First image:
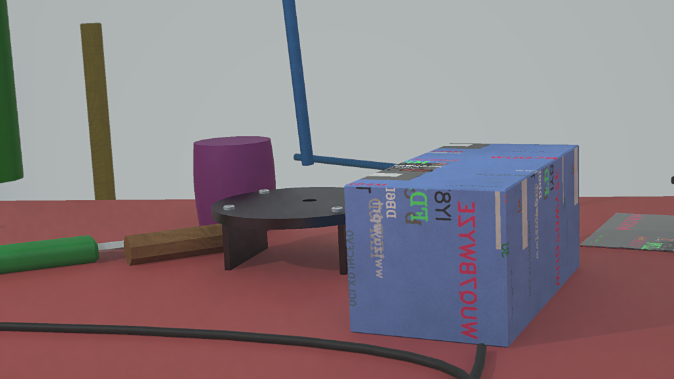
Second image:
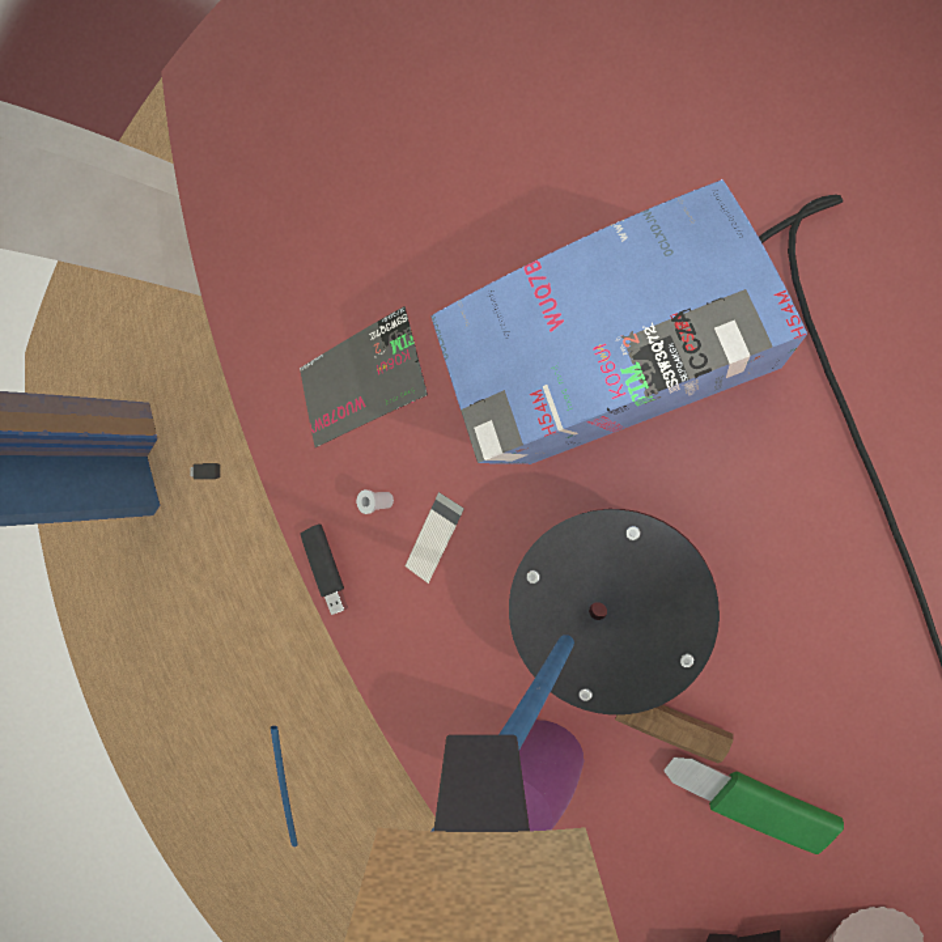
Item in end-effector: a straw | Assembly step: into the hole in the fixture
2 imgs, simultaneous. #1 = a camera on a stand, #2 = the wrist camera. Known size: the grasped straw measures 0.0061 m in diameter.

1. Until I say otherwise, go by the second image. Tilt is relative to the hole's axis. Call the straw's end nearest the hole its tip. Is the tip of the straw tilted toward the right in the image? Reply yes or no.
no
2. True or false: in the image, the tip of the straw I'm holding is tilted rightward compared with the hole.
False
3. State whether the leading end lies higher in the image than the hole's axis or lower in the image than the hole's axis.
lower
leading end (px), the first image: (308, 164)
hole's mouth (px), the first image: (309, 200)
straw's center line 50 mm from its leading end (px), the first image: (296, 65)
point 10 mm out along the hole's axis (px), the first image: (308, 180)
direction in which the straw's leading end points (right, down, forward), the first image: [0.11, 0.96, 0.25]
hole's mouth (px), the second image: (597, 611)
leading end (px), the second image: (566, 642)
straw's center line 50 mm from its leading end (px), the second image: (533, 700)
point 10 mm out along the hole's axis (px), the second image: (592, 618)
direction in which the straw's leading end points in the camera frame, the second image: [0.34, 0.00, 0.94]
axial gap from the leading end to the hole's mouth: 16.4 mm
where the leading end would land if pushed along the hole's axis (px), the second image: (577, 629)
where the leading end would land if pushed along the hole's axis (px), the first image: (309, 196)
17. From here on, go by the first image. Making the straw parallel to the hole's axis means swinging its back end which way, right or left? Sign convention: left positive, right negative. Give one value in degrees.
-3.8
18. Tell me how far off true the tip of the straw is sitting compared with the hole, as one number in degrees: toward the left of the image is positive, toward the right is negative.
-3.8°
